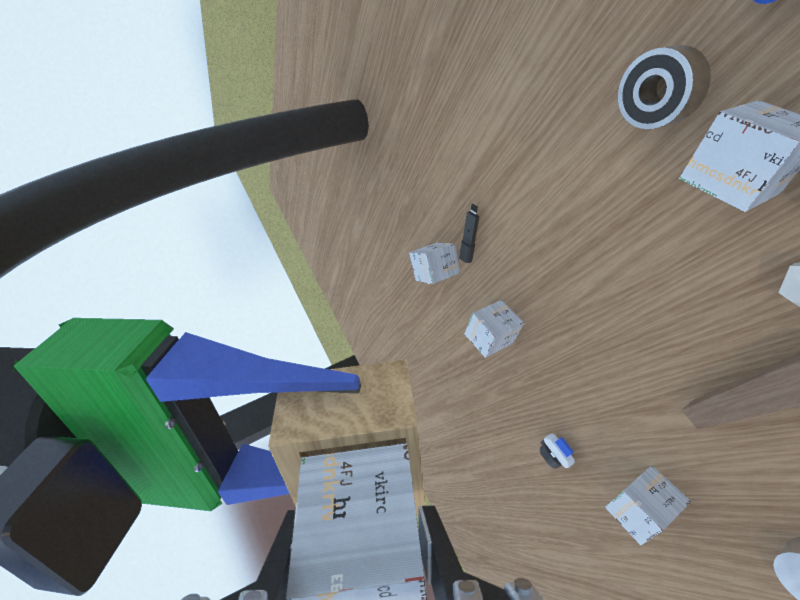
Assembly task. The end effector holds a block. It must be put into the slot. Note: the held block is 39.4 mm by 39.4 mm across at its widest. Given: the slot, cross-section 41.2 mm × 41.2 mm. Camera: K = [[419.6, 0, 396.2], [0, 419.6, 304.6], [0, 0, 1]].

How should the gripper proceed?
Shift the block 0.07 cm left and 0.33 cm to the far side. Then guide it straight in.

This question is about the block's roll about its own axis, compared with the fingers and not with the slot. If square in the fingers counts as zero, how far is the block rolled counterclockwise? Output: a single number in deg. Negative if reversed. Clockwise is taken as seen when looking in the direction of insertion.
8

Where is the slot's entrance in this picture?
(360, 475)

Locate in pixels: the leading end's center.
(361, 479)

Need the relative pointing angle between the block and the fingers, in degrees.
34°

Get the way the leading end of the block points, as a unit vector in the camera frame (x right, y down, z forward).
[-0.09, -0.58, 0.81]

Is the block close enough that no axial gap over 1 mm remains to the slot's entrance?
No

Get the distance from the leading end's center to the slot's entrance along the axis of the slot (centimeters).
0.40 cm

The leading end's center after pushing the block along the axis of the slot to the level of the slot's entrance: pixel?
(361, 470)
